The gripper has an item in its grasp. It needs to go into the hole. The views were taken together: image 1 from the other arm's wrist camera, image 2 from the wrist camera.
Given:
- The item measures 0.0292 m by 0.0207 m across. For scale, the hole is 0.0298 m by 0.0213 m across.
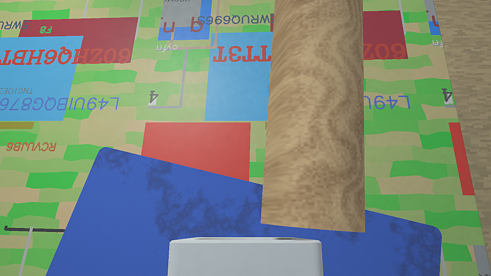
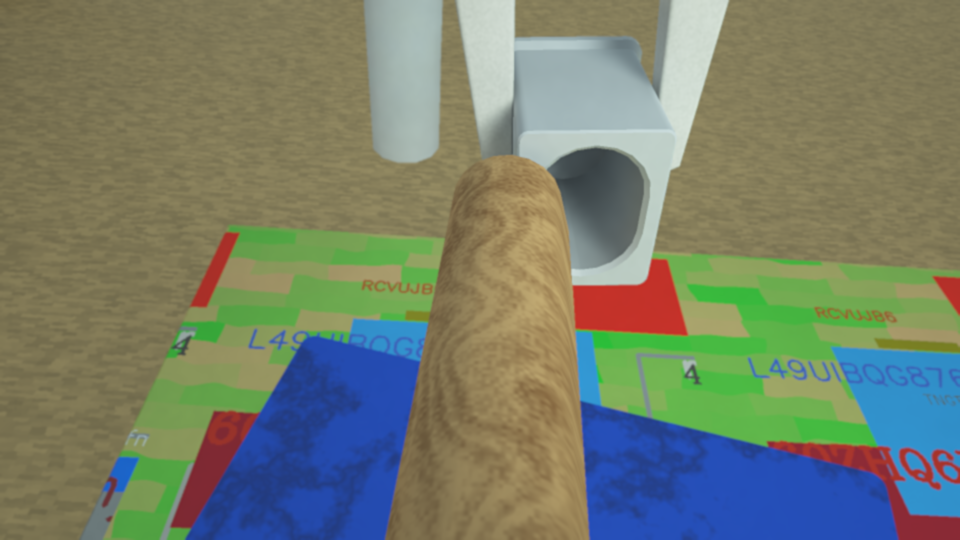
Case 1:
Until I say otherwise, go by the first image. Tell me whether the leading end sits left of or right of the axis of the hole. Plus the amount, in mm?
Right, 15.3 mm

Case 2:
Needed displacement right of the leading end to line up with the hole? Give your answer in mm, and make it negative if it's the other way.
-15.3
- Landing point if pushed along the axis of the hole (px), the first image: x=309, y=238

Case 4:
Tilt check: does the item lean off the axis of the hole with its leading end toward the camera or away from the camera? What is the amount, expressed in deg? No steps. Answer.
Away, 1.9°

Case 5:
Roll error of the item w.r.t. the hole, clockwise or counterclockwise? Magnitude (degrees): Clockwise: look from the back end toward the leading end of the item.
Counterclockwise, 14.8°

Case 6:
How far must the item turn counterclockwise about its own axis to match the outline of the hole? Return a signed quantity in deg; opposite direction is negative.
-14.8
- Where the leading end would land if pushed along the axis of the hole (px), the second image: x=511, y=213
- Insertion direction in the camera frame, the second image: [-0.01, -0.65, 0.76]
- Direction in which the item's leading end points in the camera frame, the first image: [-0.08, 0.97, -0.24]
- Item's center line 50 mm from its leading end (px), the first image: x=314, y=42
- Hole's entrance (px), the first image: x=245, y=238
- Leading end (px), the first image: x=308, y=227
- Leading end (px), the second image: x=512, y=221
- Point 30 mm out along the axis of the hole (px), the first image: x=245, y=121
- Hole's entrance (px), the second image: x=588, y=216

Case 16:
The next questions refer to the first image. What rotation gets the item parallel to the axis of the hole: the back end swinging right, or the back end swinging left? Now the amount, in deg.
Left, 4.6°

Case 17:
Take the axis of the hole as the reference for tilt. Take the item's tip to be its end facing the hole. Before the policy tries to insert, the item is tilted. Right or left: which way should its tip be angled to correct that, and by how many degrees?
Right, 4.6 degrees
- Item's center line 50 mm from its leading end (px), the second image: x=500, y=429
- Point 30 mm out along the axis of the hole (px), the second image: x=613, y=323
